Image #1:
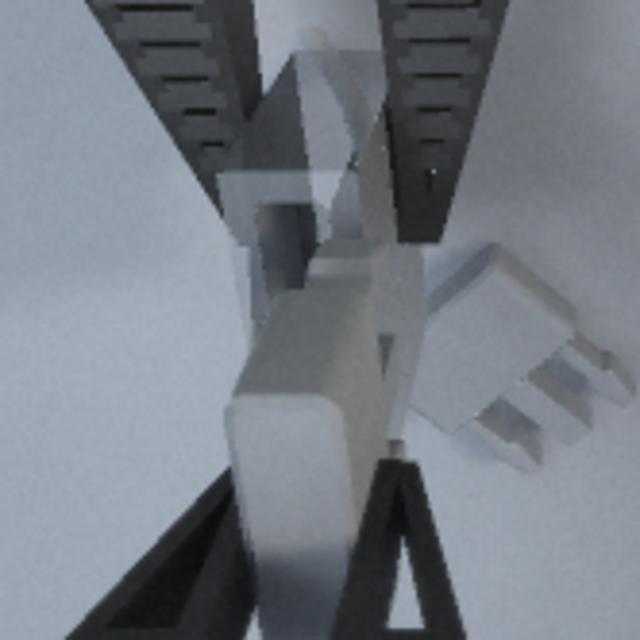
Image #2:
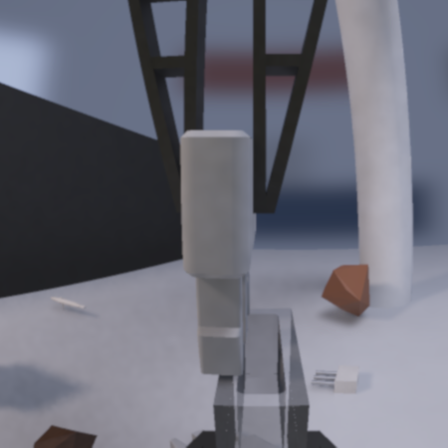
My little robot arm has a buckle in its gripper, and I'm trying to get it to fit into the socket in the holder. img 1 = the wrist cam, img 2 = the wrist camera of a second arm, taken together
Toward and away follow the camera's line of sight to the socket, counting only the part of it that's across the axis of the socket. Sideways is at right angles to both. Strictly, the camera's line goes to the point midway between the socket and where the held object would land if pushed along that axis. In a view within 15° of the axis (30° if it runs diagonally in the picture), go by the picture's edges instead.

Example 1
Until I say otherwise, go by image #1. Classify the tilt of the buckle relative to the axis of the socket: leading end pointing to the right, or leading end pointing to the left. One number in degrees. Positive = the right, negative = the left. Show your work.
Leading end at [366, 355]
30 mm back along its center line: [324, 498]
If it were straight, that would be at [324, 498]
The difference has a component of 0.0 px to the right
At about 10.12 px/mm, that's 0.0 / 10.12 = 0.0 mm
Its rear end leans asin(0.0 / 30) = 0° that way
So: 0
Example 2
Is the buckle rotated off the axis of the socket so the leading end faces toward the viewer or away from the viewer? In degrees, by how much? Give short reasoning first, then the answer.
If it were straight, the buckle would be seen about 30° from end-on
It's seen about 30° from end-on
Its rear end leans 30 - 30 = 0°
So: 0 deg
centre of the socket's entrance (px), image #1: [309, 338]
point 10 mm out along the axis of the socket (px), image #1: [294, 379]
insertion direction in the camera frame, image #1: [0.00, -0.56, 0.83]
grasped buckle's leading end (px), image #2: [229, 337]
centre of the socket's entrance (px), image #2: [261, 346]
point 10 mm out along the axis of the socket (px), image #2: [261, 304]
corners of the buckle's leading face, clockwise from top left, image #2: [219, 309], [250, 309], [242, 375], [200, 373]
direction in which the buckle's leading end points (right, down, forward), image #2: [0.00, 1.00, 0.01]
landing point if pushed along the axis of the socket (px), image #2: [229, 342]
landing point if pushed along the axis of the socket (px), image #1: [368, 350]
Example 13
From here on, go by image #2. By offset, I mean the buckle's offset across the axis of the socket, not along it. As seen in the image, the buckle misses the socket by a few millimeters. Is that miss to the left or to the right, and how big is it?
To the left, 6.7 mm
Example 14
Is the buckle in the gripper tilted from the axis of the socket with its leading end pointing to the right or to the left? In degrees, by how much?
0 deg
